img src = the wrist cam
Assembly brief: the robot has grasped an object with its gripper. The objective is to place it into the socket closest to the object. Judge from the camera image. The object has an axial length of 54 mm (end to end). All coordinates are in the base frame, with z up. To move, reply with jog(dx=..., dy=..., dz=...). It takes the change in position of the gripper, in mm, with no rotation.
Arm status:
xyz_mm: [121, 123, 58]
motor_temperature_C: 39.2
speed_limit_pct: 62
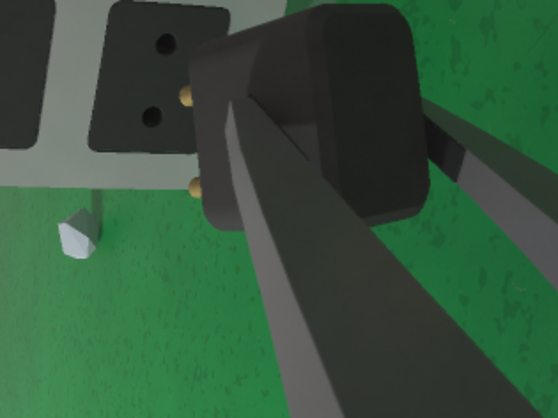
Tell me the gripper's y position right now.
123 mm
